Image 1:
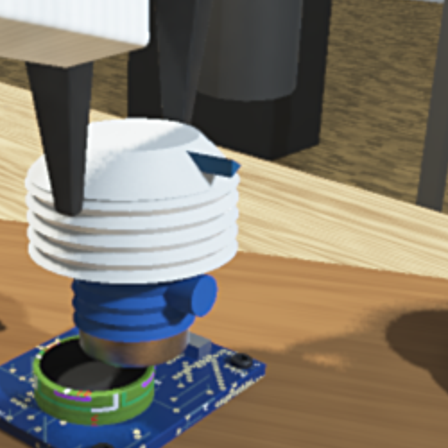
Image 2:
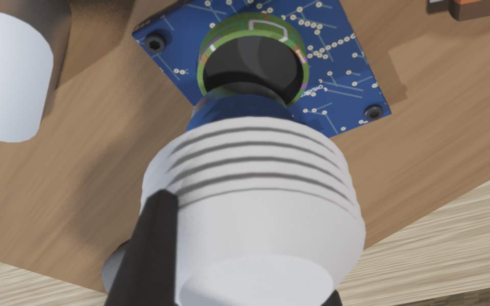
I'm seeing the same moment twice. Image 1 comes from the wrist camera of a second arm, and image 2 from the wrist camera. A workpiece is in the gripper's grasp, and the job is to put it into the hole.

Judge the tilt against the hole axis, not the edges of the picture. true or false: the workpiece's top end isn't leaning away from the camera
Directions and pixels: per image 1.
false
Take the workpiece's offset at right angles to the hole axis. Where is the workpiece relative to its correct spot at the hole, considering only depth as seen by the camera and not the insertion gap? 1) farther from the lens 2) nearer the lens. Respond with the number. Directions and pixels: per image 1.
2
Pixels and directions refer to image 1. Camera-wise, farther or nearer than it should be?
Nearer
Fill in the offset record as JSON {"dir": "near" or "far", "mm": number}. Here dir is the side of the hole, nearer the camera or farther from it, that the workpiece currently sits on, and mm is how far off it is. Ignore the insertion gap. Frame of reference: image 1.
{"dir": "near", "mm": 0.7}
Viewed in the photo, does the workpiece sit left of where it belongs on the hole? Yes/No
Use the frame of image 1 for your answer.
No
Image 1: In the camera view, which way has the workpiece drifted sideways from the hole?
To the right
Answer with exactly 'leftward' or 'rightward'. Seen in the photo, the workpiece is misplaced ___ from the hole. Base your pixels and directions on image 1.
rightward
